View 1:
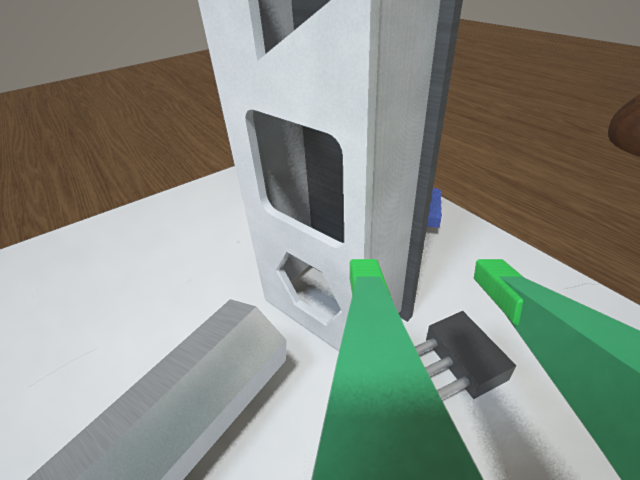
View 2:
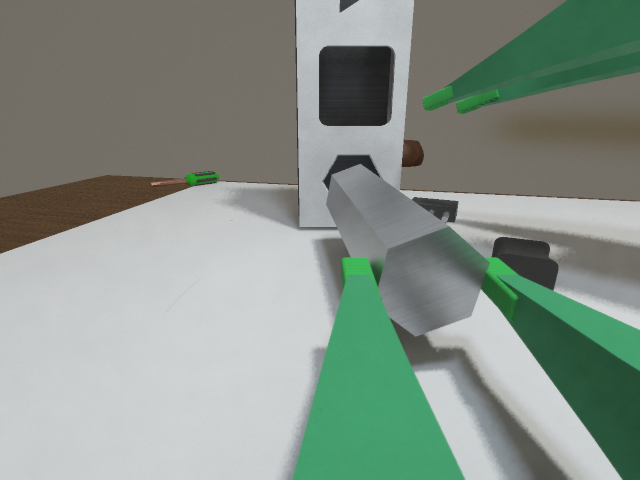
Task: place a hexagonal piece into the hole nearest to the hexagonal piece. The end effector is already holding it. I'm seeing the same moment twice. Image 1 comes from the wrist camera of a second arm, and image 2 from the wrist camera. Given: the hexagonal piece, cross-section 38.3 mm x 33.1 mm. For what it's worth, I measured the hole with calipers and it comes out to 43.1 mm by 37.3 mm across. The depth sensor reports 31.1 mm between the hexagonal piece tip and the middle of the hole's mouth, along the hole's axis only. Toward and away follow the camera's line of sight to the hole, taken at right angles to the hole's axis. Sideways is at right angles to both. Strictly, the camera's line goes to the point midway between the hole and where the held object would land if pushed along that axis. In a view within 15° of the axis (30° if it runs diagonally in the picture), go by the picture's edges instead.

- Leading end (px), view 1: [258, 329]
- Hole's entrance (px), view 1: [306, 290]
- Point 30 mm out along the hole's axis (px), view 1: [262, 328]
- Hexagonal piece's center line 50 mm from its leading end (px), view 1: [168, 420]
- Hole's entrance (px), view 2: [353, 182]
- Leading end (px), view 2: [354, 193]
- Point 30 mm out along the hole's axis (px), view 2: [357, 190]
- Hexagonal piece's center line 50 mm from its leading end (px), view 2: [372, 215]
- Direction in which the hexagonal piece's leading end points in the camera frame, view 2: [-0.09, -0.34, 0.94]
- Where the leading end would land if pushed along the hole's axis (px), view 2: [350, 184]
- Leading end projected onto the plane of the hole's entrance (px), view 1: [304, 290]
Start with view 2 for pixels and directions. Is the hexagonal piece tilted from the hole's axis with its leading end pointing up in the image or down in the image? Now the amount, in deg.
0 degrees
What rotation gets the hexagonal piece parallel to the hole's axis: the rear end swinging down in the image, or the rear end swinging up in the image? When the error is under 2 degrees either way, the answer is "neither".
neither
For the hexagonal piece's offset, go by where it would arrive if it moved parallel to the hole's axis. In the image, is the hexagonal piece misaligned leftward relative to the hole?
Yes
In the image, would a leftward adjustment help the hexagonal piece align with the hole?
No
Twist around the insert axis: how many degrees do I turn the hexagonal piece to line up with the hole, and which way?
20°, clockwise
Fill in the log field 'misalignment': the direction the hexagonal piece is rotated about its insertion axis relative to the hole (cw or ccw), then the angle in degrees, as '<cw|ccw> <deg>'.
ccw 20
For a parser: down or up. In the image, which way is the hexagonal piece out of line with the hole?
down
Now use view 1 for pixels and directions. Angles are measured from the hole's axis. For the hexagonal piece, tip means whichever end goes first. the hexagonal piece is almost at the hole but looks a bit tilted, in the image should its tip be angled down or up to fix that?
its tip should be angled down.
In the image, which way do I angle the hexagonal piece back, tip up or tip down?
Tip down
